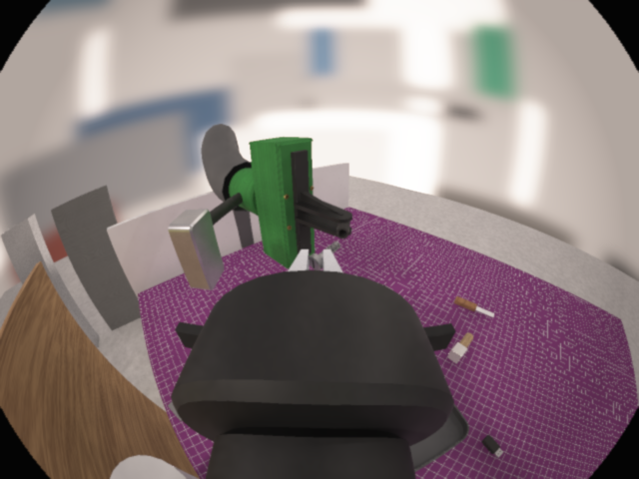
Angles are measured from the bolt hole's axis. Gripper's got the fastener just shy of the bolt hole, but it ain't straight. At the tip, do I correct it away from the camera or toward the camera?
Away
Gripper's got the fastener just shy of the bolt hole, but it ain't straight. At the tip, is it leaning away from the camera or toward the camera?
Toward
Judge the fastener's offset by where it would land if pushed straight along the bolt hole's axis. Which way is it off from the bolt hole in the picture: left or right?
Left
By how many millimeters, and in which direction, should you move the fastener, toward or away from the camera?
6 mm away from the camera
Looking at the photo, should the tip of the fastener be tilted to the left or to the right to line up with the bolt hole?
To the left.
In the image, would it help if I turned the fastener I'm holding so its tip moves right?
No
